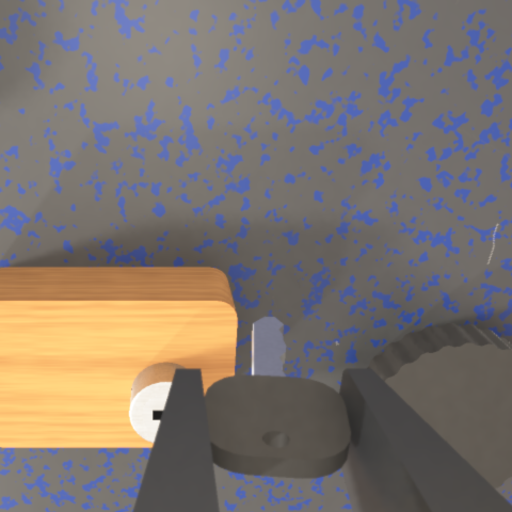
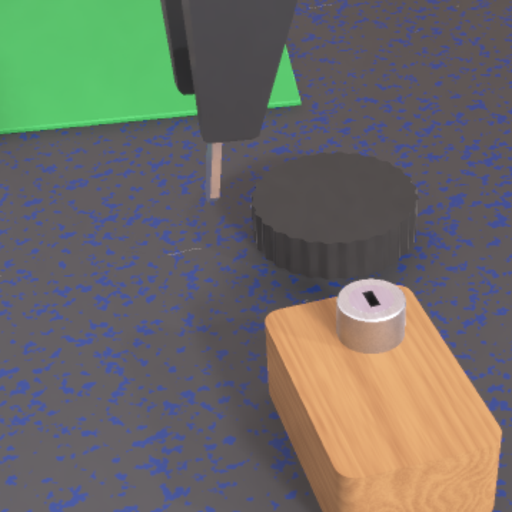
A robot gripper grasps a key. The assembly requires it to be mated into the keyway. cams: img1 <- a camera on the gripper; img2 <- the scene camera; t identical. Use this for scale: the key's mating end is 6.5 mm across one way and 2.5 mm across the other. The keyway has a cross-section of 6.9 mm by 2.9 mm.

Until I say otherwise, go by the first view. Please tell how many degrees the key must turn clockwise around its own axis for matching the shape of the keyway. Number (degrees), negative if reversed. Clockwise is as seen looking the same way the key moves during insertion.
0

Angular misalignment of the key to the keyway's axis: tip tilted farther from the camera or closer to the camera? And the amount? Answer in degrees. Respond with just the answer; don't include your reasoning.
closer, 4°

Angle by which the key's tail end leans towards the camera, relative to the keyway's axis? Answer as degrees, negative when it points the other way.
-4

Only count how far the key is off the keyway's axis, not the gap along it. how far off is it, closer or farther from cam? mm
closer, 34 mm

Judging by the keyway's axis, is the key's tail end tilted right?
no

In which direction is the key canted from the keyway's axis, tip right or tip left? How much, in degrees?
right, 7°
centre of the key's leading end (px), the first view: (269,322)
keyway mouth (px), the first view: (165,415)
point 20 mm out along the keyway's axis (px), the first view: (166,458)
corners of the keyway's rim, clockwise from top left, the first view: (152,410), (179,410), (179,420), (152,420)
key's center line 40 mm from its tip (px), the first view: (275,446)
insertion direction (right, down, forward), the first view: [0.00, -0.47, 0.88]
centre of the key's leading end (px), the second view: (211,199)
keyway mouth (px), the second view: (371,298)
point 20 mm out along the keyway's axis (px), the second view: (372,239)
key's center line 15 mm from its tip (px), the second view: (213,153)
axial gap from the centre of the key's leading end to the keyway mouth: 29 mm
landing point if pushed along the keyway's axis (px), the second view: (218,286)
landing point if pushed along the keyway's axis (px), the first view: (252,274)
